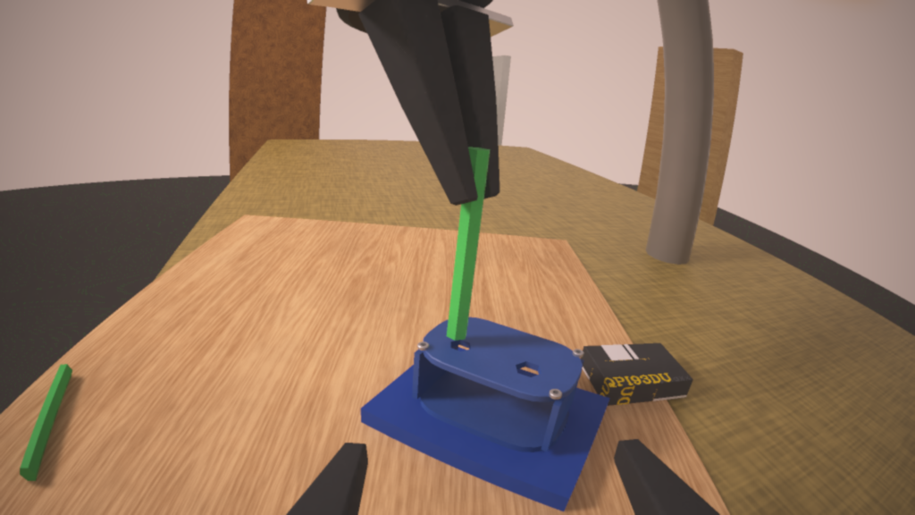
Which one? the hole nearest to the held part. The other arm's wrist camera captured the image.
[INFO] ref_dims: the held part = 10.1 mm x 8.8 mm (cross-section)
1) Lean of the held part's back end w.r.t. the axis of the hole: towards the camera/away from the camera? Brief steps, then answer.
Tip at (456, 335)
50 mm back along its center line: (468, 233)
If it were straight, that would be at (466, 234)
The difference has a component of 1.2 px away from the camera
At about 0.73 px/mm, that's 1.2 / 0.73 = 1.6 mm
Its back end leans asin(1.6 / 50) = 2° that way, so its tip points towards the camera
=> away

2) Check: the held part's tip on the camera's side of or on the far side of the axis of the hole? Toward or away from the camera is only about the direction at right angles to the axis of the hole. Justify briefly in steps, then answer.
Tip at (456, 335), hole at (460, 345)
Gap along the axis ≈ 3.7 mm
Pushed straight in, it lands at (455, 341)
Its miss has a component of 2.9 px away from the camera
Scale that way ≈ 1.12 px/mm
Offset = 2.9 / 1.12 = 2.6 mm
=> far side

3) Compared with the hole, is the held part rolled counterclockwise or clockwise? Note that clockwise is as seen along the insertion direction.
clockwise

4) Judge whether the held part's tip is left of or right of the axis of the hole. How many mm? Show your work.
Tip at (456, 335), hole at (460, 345)
Gap along the axis ≈ 3.7 mm
Pushed straight in, it lands at (455, 341)
Its miss has a component of 5.0 px left
Scale that way ≈ 2.12 px/mm
Offset = 5.0 / 2.12 = 2.4 mm
=> left, 2.4 mm

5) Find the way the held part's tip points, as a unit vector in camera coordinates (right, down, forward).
[-0.11, 0.94, 0.33]

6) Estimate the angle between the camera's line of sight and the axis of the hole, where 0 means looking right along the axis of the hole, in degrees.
58°

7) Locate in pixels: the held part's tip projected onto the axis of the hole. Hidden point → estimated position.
(461, 338)
